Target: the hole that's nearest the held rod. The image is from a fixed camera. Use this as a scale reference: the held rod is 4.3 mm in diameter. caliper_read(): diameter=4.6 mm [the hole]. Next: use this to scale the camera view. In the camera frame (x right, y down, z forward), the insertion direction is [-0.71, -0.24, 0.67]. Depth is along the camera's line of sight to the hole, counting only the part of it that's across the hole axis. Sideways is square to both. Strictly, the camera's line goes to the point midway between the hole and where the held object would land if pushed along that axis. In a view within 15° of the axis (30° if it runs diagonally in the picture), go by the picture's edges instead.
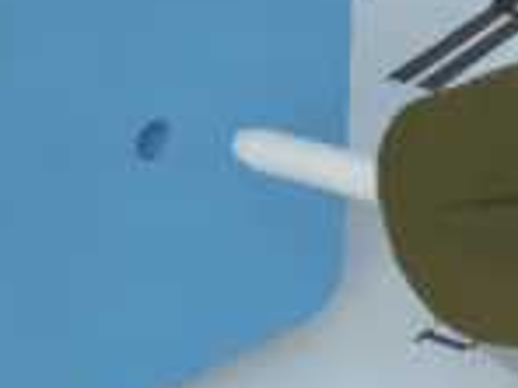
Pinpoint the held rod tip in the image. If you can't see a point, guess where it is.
(242, 144)
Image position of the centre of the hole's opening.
(153, 140)
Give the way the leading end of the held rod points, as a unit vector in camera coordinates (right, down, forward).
[-0.75, -0.10, 0.66]
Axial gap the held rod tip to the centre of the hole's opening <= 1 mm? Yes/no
No
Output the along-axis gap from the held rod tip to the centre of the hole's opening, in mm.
11.1
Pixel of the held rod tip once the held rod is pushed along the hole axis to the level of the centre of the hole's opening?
(170, 110)
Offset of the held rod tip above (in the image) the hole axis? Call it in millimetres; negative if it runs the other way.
3.6
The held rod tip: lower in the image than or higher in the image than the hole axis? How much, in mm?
3.6 mm higher
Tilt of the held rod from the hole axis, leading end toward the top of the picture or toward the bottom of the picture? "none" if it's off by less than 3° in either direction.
Down
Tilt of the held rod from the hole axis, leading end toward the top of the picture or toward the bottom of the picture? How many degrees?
8° down
